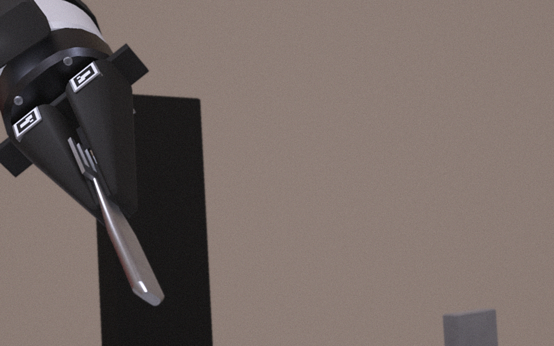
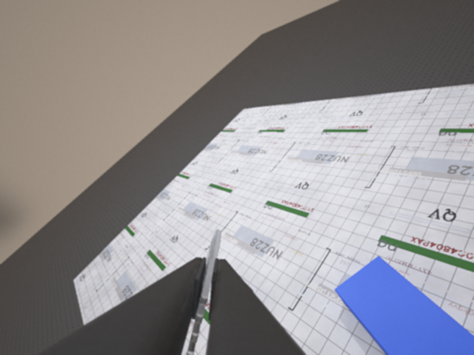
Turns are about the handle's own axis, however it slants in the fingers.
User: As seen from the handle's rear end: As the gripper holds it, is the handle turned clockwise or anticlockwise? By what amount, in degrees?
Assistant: Clockwise, 10°
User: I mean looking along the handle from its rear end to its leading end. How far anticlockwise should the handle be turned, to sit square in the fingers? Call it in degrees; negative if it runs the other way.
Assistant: +10
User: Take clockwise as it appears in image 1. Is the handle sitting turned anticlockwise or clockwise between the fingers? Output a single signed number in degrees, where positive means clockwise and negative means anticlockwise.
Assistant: -10
